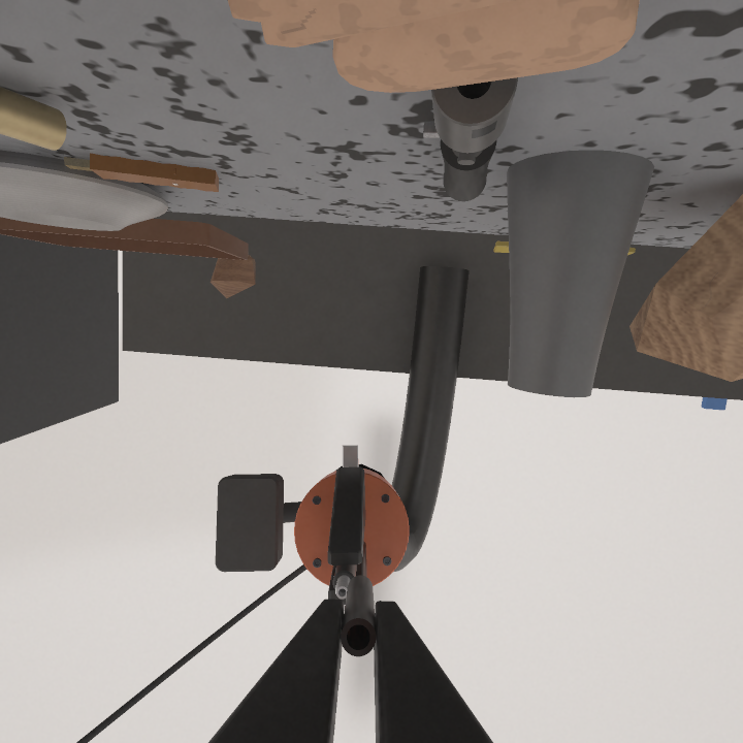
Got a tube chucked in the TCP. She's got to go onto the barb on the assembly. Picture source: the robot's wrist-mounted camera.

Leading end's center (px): [360, 588]
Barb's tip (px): [342, 592]
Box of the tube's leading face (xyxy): [347, 575, 372, 602]
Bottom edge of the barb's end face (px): [342, 599]
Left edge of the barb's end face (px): [336, 592]
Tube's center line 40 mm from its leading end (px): [358, 634]
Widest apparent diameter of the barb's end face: 13 px
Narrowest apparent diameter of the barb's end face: 12 px
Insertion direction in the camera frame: [-0.01, 0.19, 0.98]
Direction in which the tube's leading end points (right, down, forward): [-0.01, 0.19, 0.98]

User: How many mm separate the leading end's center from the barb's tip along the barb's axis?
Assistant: Unclear when looking along the axis: about 0 to 17 mm. A look from the side would help.
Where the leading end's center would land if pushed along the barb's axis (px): [360, 585]

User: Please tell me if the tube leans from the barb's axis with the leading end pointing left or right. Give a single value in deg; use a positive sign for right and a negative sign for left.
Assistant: 0.0

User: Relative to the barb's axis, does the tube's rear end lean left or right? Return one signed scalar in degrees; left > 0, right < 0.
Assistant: 0.0

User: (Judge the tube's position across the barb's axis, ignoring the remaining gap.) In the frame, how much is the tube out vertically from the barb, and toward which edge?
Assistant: 2.3 mm, toward the top edge

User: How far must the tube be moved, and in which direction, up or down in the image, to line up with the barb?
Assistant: 2.3 mm down
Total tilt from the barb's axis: 0.0°
